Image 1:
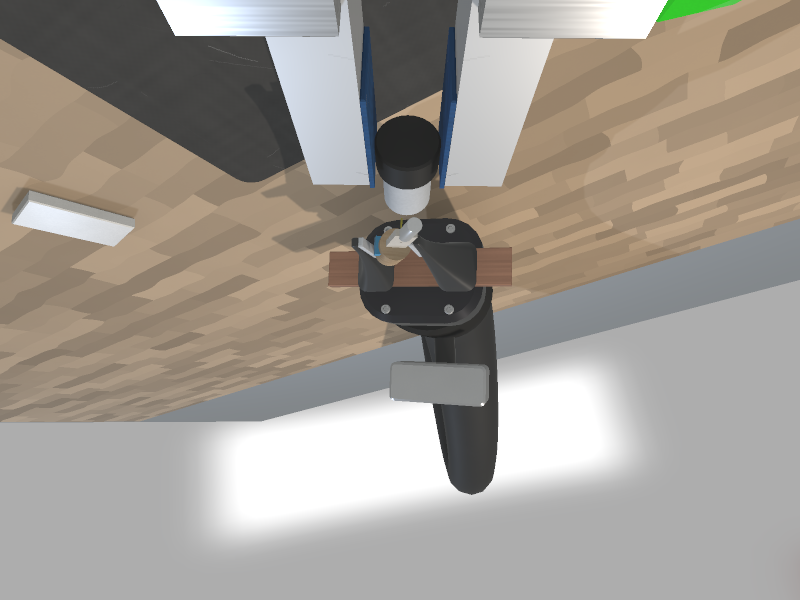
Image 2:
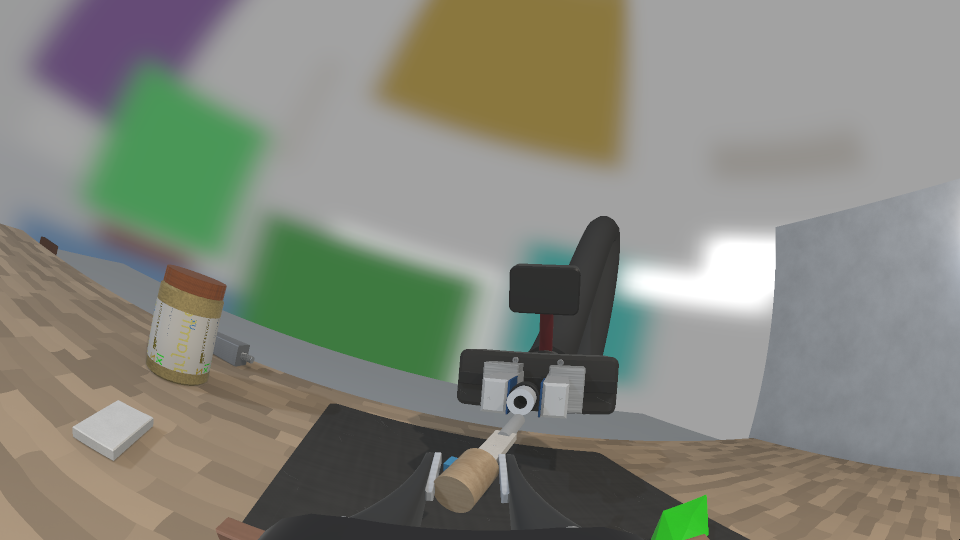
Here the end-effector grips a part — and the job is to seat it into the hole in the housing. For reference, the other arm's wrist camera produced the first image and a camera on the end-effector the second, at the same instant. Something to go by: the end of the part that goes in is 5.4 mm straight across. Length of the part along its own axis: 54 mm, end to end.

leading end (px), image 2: [518, 419]
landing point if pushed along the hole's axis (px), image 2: [525, 409]
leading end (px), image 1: [414, 224]
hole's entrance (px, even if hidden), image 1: [406, 195]
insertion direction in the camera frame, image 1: [-0.01, -0.32, -0.95]
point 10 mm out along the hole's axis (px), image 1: [406, 212]
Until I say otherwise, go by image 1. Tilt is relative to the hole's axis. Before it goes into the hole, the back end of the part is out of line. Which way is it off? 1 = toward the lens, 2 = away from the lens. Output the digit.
2
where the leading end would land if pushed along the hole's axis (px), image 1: [416, 185]
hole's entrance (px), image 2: [520, 402]
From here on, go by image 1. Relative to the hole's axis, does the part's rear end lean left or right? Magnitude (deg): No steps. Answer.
left, 11 degrees
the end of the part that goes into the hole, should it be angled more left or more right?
left
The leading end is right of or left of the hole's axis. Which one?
right
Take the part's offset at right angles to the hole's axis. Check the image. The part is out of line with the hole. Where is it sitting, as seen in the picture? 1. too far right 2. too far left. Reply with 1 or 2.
1
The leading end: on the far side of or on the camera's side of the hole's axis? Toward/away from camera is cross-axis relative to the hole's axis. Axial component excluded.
far side
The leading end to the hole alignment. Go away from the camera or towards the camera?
towards
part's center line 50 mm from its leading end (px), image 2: [459, 487]
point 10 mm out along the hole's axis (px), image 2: [517, 405]
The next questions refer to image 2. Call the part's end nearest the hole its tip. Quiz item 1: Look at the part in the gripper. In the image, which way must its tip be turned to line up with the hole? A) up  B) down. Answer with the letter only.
B
